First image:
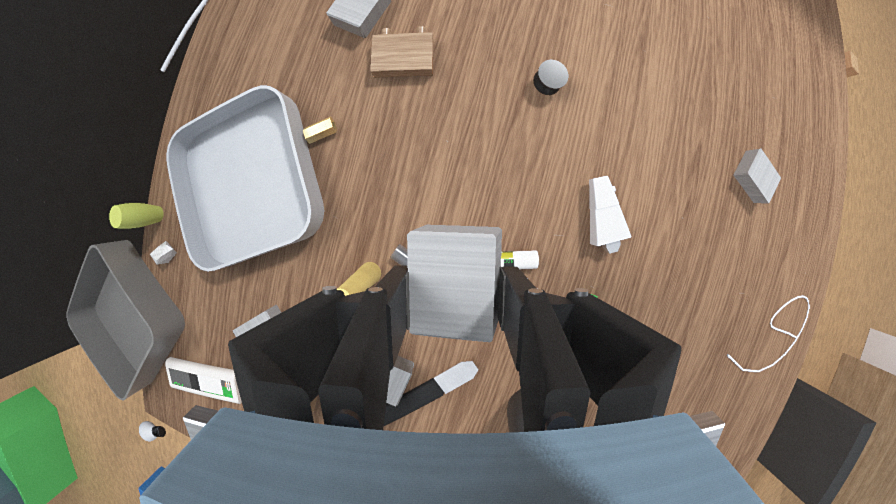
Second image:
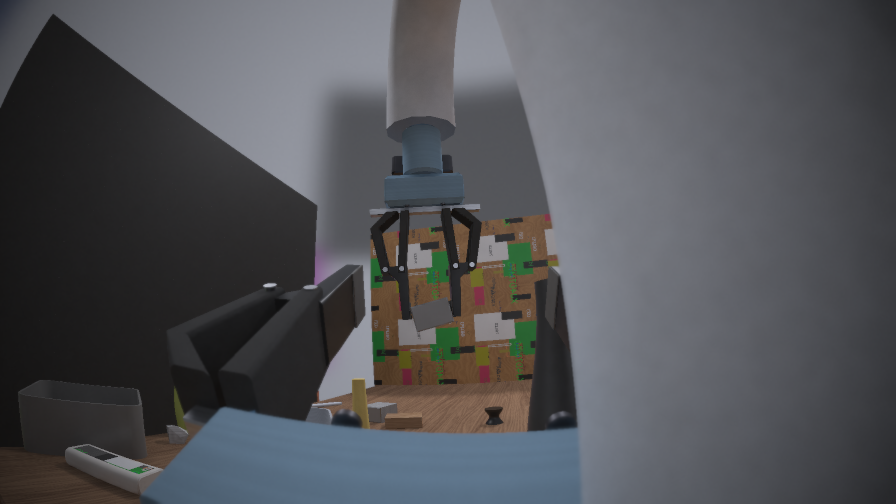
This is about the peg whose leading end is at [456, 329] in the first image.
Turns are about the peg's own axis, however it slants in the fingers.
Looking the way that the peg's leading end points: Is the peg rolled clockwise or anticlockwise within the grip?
Clockwise

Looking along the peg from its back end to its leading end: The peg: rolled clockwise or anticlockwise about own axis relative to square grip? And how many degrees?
Clockwise, 12 deg

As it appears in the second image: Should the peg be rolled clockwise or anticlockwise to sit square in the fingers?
Clockwise

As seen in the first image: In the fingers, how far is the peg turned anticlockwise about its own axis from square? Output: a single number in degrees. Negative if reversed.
-12
